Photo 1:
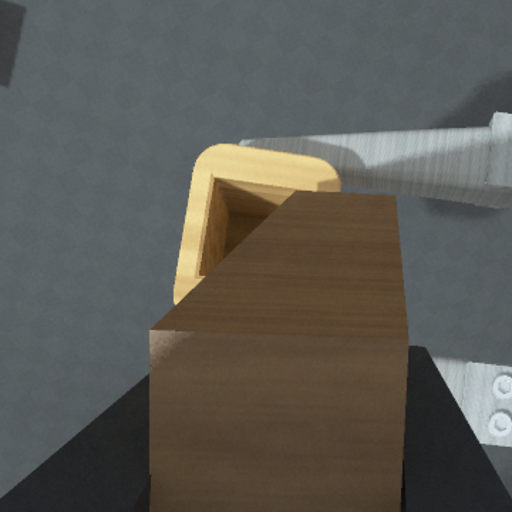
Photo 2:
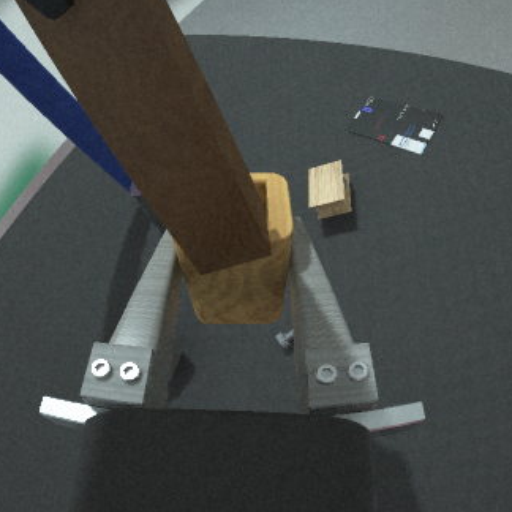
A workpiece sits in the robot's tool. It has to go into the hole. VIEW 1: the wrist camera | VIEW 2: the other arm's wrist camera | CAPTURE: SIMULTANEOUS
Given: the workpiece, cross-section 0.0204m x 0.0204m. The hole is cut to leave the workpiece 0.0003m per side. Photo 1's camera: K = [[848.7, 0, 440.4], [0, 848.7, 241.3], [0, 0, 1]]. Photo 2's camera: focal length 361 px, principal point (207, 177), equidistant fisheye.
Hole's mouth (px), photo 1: (257, 232)
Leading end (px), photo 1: (344, 241)
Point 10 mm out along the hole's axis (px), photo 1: (255, 224)
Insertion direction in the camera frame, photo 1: [-0.17, 0.14, 0.98]
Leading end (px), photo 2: (233, 237)
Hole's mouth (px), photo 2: (235, 203)
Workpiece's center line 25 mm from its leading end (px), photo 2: (196, 173)
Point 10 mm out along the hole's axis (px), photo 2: (234, 181)
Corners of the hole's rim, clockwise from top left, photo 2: (206, 182), (266, 180), (269, 227), (201, 229)
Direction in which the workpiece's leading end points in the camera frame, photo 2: [0.40, 0.73, 0.56]
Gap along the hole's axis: 5.1 mm
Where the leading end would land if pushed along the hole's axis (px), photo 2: (234, 248)
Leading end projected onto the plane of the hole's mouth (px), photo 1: (342, 244)
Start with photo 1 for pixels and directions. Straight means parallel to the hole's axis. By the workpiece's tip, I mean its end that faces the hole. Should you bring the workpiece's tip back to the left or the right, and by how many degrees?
The left, 6°
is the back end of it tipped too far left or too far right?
left
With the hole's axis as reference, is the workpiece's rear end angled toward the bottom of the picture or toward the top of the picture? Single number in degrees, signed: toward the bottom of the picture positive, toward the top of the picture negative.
17
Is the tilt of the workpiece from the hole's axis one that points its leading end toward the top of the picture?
Yes
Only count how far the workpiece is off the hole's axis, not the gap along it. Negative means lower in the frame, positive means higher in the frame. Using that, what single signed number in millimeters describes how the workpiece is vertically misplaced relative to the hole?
-2.3 mm
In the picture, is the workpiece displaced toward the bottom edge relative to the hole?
Yes
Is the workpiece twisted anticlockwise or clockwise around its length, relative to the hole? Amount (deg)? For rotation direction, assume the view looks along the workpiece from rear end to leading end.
6 degrees anticlockwise
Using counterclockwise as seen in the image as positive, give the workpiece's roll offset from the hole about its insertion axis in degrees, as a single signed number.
6
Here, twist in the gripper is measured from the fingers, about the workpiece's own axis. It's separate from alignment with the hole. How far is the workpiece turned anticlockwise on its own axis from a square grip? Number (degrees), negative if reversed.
3
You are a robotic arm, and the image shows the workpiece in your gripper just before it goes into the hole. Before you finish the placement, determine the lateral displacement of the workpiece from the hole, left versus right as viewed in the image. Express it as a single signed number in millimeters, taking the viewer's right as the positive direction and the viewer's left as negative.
+17.7 mm
